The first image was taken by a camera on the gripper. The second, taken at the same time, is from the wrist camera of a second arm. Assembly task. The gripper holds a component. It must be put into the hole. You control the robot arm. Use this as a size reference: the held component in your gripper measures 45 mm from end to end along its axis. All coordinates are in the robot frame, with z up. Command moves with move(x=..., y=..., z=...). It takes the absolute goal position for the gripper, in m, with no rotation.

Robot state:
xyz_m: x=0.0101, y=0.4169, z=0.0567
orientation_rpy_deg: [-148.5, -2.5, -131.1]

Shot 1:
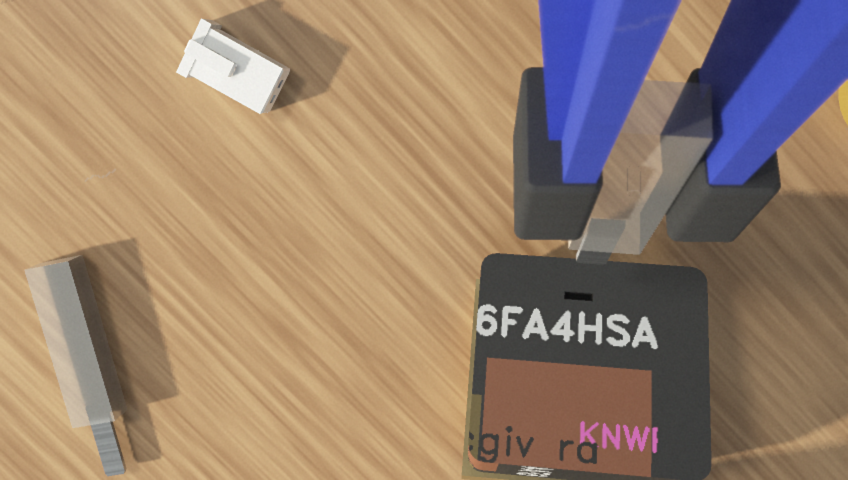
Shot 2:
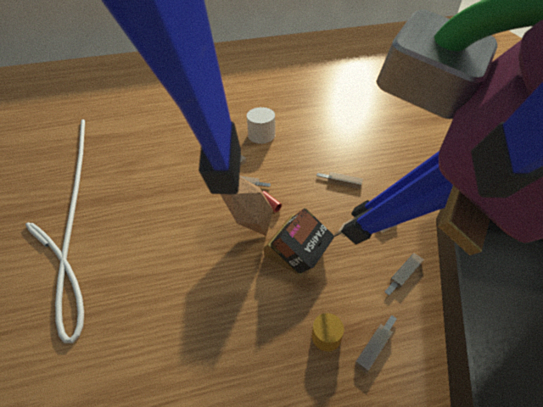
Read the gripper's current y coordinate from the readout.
0.4169
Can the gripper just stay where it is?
move(x=0.0101, y=0.4169, z=0.0567)
